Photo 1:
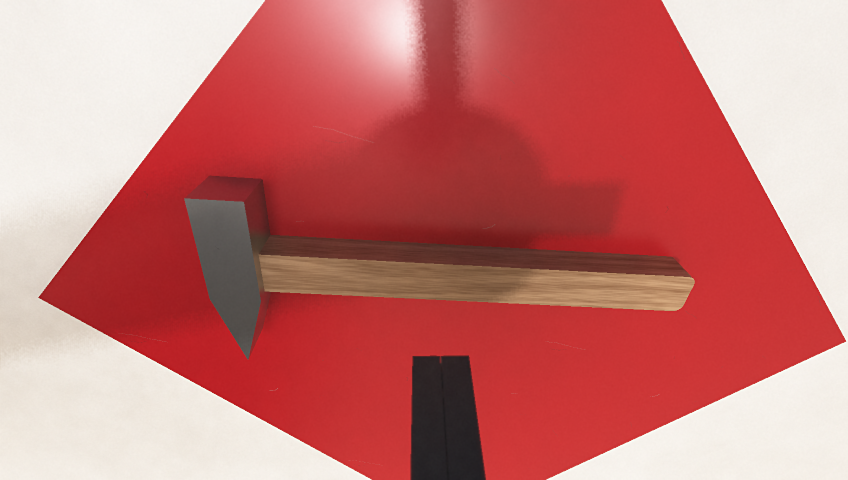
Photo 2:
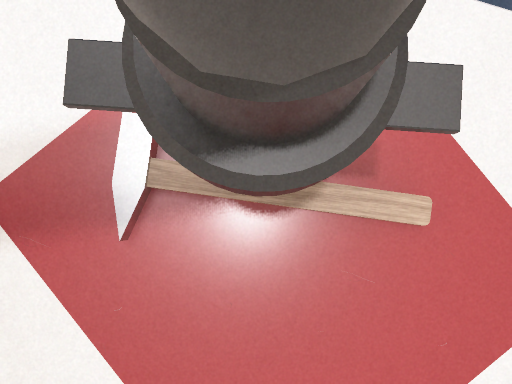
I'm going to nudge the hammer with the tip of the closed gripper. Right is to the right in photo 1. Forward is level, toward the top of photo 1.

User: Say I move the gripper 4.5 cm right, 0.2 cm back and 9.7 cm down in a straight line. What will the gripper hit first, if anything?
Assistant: The table
